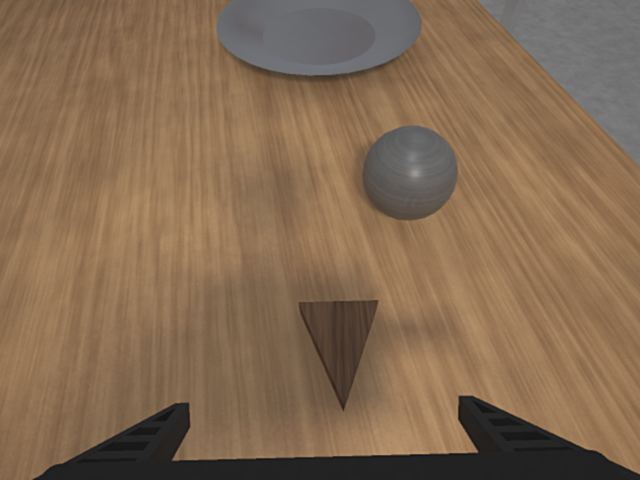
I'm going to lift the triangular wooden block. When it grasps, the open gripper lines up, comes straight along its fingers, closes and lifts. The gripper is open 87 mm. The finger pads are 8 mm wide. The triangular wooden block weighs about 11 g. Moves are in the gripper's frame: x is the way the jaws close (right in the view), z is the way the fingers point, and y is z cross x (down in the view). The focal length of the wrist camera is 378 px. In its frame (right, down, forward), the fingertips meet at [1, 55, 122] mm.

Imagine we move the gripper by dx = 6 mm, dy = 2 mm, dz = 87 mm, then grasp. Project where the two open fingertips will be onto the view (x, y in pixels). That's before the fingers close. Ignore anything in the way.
[254, 331] and [411, 327]

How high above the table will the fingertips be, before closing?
9 mm

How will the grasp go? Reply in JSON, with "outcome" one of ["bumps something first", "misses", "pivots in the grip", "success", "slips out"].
{"outcome": "success"}

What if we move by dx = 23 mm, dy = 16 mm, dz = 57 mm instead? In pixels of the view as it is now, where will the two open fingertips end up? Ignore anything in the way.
[280, 380] and [462, 376]

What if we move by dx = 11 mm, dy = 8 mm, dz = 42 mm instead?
[248, 378] and [447, 373]

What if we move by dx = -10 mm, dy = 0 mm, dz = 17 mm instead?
[179, 390] and [415, 384]

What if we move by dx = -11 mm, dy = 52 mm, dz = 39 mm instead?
[200, 479] and [398, 474]

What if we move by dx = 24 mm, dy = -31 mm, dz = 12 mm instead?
[266, 308] and [516, 302]

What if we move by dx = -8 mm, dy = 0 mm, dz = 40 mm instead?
[202, 364] and [404, 359]

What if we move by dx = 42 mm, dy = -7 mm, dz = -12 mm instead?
[318, 409] and [616, 401]
